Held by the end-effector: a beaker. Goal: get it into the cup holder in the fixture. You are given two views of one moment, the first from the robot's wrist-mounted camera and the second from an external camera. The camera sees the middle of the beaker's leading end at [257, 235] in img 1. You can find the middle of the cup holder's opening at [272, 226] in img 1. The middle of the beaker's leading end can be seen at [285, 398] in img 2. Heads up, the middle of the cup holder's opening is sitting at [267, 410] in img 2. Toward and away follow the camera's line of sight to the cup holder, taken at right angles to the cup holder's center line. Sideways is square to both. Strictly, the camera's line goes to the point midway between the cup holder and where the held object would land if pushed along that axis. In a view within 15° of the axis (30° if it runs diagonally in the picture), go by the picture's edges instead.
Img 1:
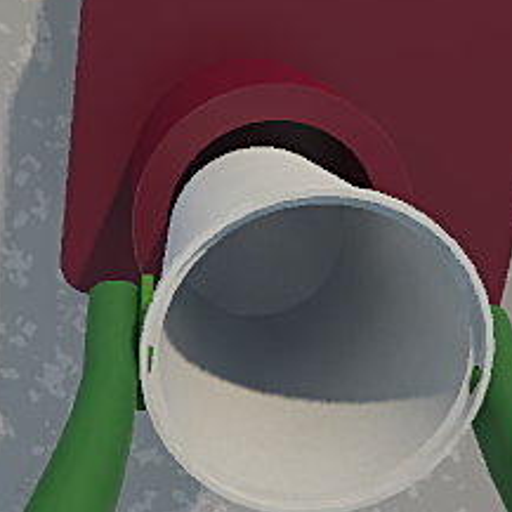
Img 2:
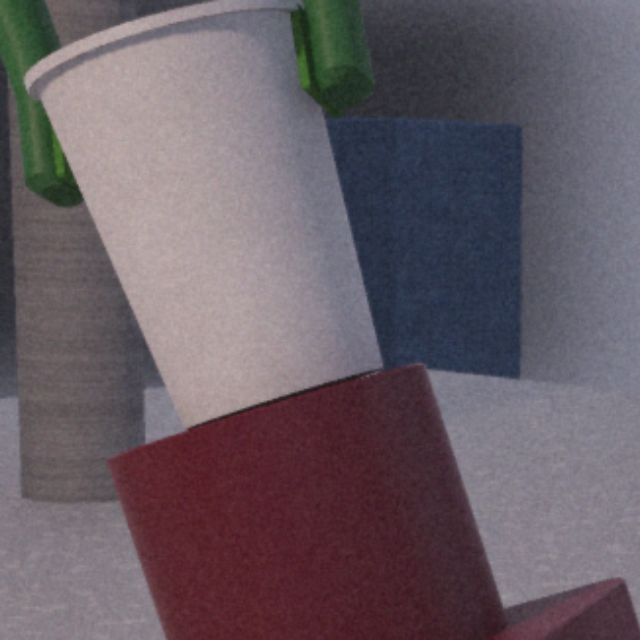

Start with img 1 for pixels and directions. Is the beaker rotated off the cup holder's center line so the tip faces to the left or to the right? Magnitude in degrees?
0.3° left
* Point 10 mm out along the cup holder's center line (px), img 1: [280, 240]
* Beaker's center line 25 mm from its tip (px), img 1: [276, 275]
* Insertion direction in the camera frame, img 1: [-0.02, -0.32, 0.95]
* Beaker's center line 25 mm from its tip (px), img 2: [238, 258]
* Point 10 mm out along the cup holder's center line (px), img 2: [249, 354]
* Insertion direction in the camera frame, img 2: [0.30, 0.95, 0.07]
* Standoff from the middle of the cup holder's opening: 1.0 mm
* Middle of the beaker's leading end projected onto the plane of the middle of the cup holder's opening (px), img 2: [287, 404]
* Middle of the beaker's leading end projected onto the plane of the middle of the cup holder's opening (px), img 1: [257, 234]
